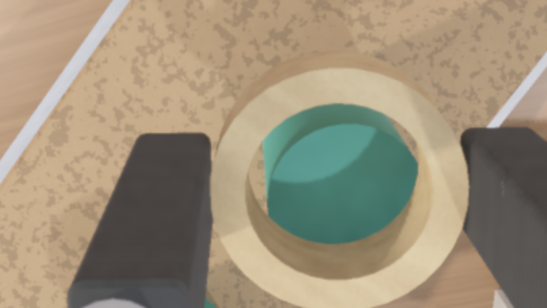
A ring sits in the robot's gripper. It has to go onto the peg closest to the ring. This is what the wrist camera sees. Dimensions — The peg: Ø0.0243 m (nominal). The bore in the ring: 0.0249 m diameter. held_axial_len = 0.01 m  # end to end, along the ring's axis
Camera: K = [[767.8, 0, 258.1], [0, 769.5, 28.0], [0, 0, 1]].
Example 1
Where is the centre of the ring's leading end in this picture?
[333, 164]

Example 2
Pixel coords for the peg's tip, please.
[347, 201]

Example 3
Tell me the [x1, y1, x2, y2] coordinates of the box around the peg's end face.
[267, 124, 427, 277]

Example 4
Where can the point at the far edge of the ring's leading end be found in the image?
[367, 267]

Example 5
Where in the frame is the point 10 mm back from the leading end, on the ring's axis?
[338, 192]

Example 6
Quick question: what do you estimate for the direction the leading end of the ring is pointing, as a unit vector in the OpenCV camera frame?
[0.03, -0.19, 0.98]

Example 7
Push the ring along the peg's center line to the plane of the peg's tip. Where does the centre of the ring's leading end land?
[331, 158]

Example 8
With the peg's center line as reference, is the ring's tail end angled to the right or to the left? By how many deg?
3° left

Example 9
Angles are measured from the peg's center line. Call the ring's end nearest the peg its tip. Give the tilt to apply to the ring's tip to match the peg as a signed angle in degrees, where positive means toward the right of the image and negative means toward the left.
-3°

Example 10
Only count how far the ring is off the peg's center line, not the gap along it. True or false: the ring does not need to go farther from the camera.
False

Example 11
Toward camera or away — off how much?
7.2 mm toward the camera.

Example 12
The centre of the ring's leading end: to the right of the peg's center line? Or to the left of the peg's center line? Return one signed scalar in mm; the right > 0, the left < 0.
-0.3

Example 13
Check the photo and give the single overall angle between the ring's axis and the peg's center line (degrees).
3
